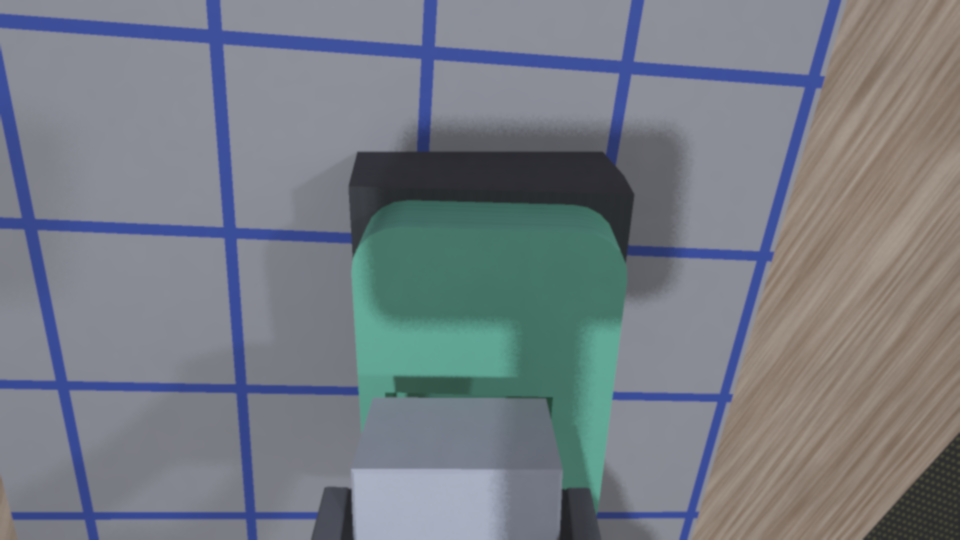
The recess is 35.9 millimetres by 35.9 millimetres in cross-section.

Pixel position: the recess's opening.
(467, 460)
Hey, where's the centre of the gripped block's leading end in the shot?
(459, 473)
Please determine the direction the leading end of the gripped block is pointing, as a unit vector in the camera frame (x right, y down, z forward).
[-0.01, -0.26, 0.96]
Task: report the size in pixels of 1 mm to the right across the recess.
4.5
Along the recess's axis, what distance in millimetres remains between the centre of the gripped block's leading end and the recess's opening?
20.4 mm
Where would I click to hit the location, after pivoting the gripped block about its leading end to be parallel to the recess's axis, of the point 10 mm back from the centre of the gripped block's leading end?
(456, 512)
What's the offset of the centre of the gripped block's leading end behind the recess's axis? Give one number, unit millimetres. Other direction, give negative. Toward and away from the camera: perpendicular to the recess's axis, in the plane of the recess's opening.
-14.5
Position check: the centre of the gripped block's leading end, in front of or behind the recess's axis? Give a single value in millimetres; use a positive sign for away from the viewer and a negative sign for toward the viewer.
-14.5
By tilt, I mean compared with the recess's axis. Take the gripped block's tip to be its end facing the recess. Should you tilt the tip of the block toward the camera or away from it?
toward
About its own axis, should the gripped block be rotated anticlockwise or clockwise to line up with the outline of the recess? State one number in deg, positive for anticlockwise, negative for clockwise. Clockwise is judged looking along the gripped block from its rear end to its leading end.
-1
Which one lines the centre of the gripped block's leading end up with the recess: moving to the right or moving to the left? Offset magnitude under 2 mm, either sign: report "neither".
neither
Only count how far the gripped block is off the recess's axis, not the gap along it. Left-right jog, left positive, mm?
-1.5 mm
